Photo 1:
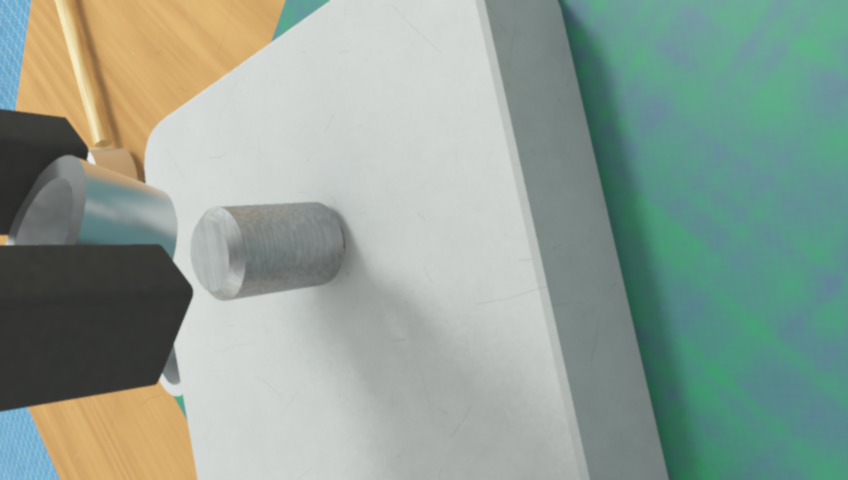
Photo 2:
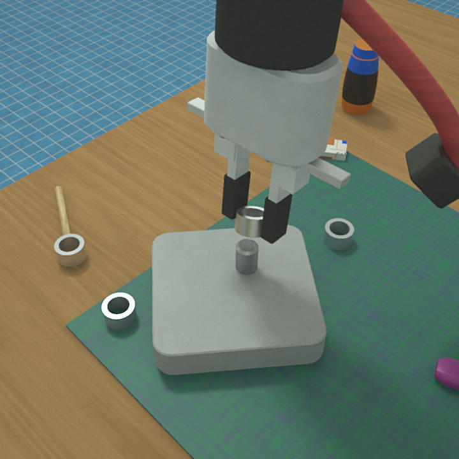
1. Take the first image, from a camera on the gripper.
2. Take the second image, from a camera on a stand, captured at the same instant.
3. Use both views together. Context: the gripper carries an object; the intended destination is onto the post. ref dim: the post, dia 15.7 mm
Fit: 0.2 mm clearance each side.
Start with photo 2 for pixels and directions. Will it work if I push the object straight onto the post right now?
Not yet. Swing the object's back end 4.2° to the left and 21.1° nearer to the camera, pivoting on its leading end. Move the object 2.5 mm to the left. Then guide it straight on.
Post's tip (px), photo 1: [208, 255]
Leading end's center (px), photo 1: [132, 261]
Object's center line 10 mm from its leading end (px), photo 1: [65, 241]
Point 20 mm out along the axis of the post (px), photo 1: [82, 268]
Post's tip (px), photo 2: [247, 245]
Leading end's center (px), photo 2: [251, 230]
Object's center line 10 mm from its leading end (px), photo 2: [253, 217]
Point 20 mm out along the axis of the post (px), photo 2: [247, 224]
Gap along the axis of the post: 13.8 mm
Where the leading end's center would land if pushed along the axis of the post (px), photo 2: [250, 244]
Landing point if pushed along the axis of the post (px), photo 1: [216, 252]
